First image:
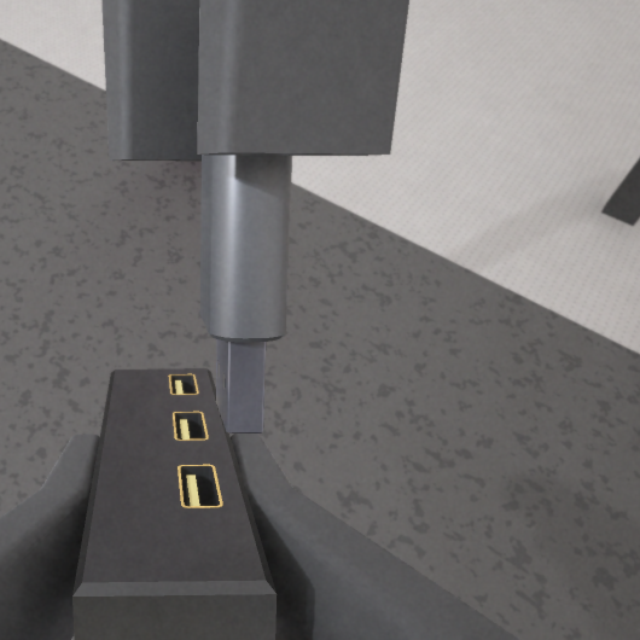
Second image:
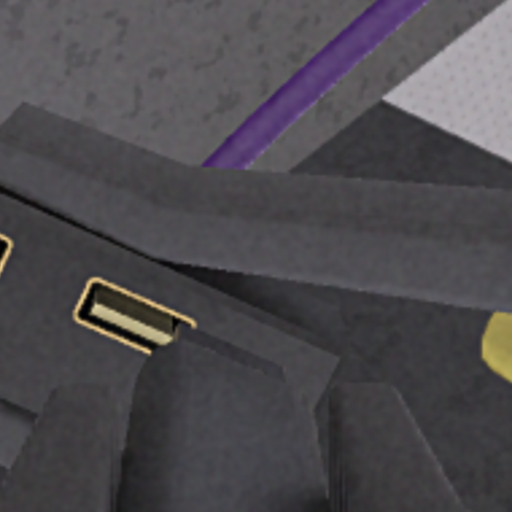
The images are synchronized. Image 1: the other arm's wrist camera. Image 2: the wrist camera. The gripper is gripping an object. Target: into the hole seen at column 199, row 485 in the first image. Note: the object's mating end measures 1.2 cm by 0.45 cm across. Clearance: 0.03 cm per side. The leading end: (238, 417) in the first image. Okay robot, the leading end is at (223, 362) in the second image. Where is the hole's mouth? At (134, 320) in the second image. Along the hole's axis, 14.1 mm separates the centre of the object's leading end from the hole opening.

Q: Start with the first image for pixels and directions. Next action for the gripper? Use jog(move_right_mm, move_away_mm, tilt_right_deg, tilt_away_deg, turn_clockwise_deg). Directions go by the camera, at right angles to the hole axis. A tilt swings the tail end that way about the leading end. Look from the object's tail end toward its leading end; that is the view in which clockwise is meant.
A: jog(-5.3, 8.2, 0, -2, 1)
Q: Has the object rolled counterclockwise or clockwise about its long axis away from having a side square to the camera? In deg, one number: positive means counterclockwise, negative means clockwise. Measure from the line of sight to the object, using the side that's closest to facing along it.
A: 8.7
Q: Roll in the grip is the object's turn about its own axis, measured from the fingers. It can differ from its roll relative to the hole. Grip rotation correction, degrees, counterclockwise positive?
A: +25.0°
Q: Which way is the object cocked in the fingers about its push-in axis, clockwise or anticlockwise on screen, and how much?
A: clockwise, 25.0°
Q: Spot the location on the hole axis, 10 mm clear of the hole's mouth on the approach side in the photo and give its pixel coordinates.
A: (199, 421)
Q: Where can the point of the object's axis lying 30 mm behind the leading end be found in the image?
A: (243, 180)
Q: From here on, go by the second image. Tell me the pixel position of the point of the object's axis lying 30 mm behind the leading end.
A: (224, 481)
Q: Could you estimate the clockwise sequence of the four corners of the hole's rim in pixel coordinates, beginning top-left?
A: (93, 279), (193, 323), (175, 361), (75, 317)
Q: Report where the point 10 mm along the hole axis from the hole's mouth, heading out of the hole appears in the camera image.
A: (131, 351)
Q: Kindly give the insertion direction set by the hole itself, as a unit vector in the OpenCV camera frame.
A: [0.02, -0.22, 0.98]
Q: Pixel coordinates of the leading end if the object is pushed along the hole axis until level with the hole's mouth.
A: (220, 318)
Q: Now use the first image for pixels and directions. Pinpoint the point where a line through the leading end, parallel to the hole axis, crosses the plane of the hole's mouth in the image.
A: (236, 515)
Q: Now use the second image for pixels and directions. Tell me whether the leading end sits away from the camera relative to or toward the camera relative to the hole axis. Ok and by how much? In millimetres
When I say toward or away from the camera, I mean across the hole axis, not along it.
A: toward, 1 mm
